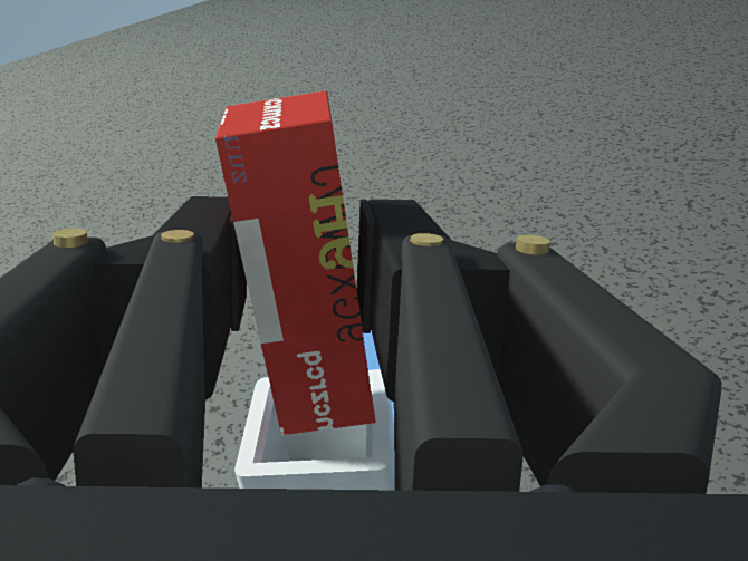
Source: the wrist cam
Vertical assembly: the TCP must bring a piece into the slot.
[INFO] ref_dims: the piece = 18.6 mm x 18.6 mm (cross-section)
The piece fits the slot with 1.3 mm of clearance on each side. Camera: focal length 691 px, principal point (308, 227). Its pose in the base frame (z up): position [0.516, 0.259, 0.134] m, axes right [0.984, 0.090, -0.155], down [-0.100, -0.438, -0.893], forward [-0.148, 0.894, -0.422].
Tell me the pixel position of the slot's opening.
(316, 418)
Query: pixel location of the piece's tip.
(326, 398)
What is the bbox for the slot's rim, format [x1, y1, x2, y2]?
[259, 383, 366, 457]
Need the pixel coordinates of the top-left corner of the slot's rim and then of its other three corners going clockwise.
(274, 389), (366, 383), (365, 452), (259, 457)
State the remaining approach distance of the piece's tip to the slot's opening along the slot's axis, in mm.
5.7 mm
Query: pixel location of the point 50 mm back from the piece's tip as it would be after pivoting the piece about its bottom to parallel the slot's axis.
(285, 174)
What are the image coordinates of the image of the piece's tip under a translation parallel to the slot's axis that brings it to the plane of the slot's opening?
(330, 420)
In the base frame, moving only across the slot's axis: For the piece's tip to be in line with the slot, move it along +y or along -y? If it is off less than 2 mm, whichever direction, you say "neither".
neither
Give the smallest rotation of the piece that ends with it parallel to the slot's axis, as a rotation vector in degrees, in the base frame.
[0, 0, 0]
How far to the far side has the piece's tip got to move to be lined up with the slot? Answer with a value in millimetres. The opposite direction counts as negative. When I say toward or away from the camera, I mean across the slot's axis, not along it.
+1.4
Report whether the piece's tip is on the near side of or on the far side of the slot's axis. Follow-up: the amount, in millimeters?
near side, 1.4 mm
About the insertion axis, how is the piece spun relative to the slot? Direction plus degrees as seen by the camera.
CCW 6°
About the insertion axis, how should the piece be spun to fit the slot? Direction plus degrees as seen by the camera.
CW 6°
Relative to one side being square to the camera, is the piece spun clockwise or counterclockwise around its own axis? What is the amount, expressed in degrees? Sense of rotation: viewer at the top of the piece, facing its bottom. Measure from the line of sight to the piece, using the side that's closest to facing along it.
clockwise, 4 degrees
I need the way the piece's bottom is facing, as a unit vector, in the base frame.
[0.00, 0.00, -1.00]
